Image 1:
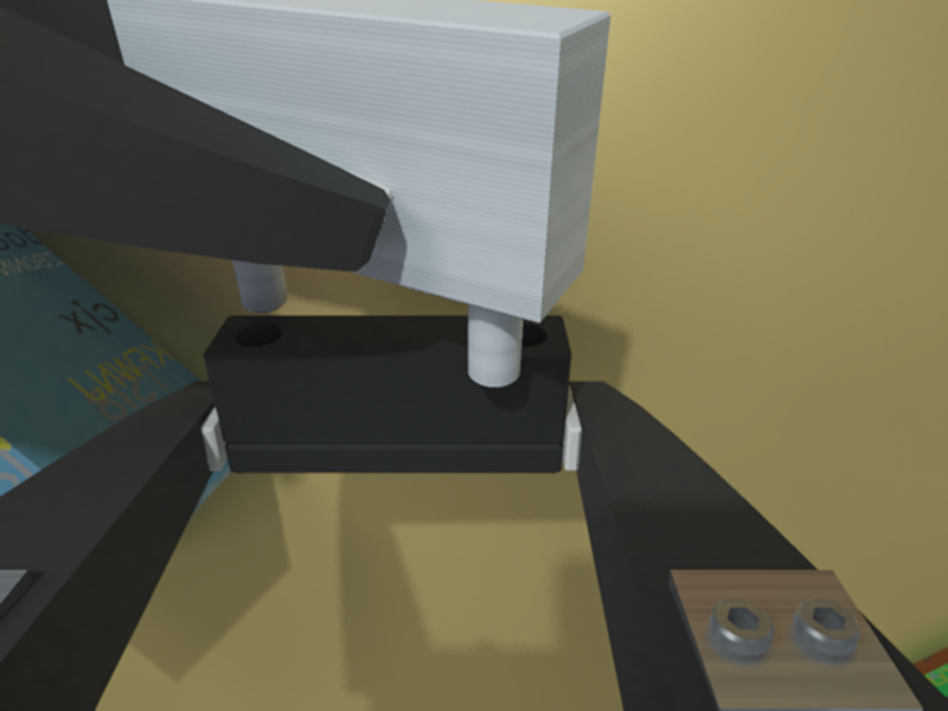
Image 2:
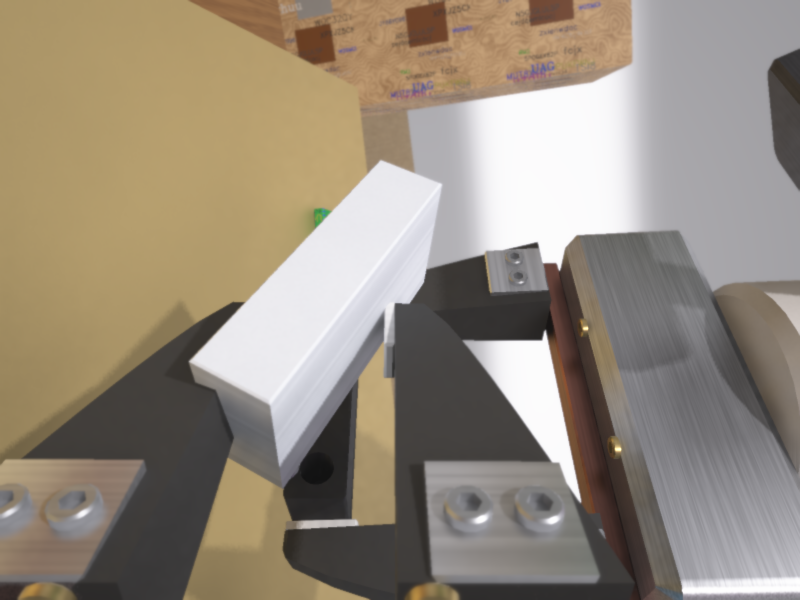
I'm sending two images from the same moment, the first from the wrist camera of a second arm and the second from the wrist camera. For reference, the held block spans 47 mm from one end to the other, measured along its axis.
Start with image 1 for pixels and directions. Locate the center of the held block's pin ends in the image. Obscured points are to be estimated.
(371, 336)

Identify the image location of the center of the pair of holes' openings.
(391, 335)

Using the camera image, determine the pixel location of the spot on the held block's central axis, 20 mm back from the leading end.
(359, 215)

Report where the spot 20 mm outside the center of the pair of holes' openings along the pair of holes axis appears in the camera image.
(383, 213)

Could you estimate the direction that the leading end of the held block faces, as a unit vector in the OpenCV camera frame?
[0.00, 0.82, 0.58]

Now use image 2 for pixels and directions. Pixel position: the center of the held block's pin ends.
(333, 393)

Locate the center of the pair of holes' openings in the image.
(324, 386)

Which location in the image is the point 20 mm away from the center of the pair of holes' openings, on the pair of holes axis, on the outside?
(317, 337)

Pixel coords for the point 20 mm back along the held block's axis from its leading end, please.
(334, 344)

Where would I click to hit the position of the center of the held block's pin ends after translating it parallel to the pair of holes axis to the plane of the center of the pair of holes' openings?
(334, 396)

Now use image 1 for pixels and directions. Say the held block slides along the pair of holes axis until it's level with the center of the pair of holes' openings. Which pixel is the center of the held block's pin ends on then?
(372, 342)

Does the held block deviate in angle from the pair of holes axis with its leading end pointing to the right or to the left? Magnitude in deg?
0°

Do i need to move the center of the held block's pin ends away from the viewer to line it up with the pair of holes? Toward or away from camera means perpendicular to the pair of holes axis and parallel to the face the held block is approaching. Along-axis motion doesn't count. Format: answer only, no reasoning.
Yes

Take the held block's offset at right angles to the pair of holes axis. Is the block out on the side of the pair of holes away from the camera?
No

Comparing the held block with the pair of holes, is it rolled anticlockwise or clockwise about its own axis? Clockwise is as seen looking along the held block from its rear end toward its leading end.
Clockwise

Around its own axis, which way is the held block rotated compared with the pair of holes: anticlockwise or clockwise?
Clockwise

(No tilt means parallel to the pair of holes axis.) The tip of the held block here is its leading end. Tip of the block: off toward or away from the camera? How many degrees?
Away, 4°

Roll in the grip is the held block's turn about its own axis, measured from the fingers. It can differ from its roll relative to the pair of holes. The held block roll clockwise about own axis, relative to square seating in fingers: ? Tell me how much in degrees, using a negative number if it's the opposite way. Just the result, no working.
+27
